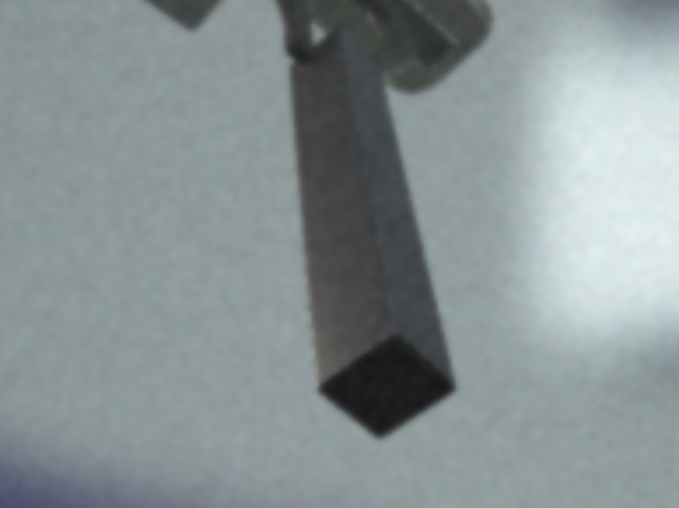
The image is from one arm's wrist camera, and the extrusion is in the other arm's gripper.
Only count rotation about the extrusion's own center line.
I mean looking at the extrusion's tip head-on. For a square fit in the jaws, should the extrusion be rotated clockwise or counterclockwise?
counterclockwise
